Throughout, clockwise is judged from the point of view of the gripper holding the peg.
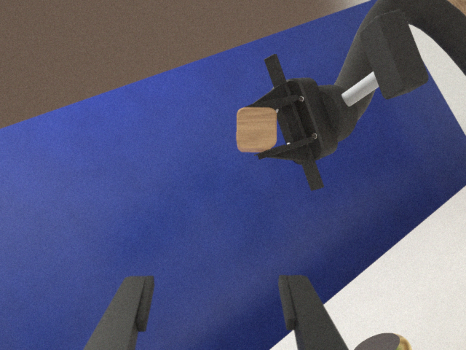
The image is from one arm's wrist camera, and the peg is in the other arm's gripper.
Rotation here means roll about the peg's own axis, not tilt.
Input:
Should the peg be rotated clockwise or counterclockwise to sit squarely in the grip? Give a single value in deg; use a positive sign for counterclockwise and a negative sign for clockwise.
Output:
-20
